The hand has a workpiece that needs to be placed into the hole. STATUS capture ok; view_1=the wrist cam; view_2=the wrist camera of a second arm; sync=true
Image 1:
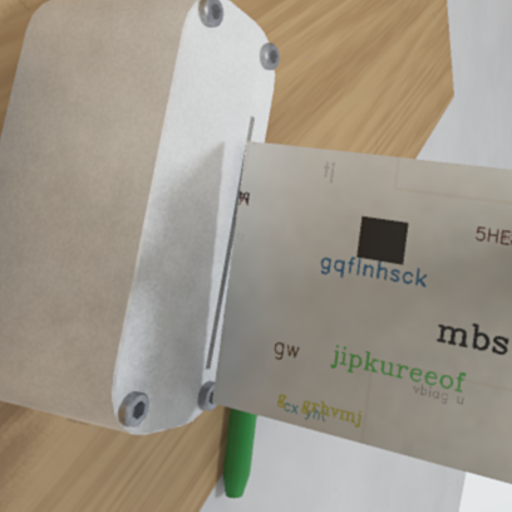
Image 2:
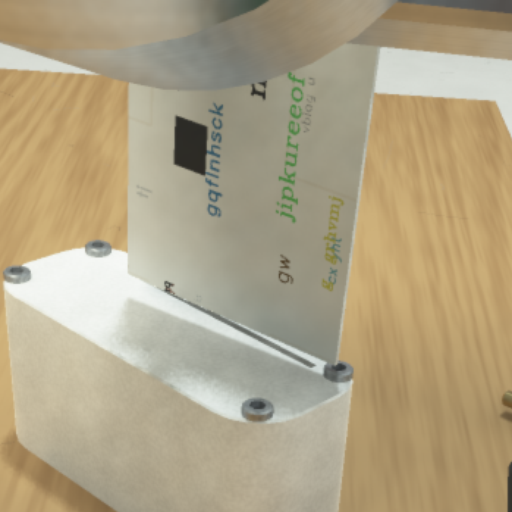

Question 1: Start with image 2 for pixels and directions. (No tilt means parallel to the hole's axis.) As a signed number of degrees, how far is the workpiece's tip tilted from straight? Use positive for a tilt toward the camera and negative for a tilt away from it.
-2°
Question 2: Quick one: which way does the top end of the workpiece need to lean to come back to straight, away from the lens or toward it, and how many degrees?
Away from the lens, 2°
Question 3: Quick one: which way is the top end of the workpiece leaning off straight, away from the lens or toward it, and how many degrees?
Toward the lens, 2°
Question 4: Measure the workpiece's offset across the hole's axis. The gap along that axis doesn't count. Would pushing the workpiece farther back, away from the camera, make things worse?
No
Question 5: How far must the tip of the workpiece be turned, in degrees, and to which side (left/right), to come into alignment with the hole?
2 degrees, right
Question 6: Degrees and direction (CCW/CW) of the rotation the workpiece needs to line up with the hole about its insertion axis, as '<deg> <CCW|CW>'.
8 CW
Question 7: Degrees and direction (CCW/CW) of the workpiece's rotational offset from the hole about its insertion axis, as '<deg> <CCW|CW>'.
8 CCW
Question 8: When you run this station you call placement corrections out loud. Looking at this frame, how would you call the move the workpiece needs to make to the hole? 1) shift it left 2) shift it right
1
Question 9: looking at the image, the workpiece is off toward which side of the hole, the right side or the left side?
the right side
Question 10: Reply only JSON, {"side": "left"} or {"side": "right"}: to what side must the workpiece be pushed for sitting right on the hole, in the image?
{"side": "left"}
